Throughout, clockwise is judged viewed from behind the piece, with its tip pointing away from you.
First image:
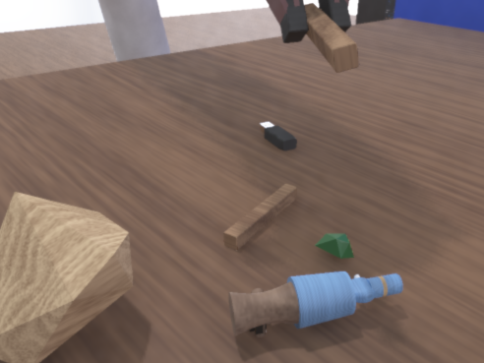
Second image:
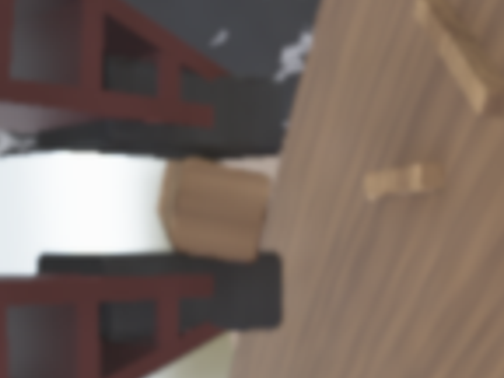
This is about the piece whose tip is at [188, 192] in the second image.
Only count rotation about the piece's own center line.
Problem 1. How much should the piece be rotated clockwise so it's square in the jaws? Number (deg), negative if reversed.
-10
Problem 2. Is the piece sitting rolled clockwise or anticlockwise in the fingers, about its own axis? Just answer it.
Clockwise
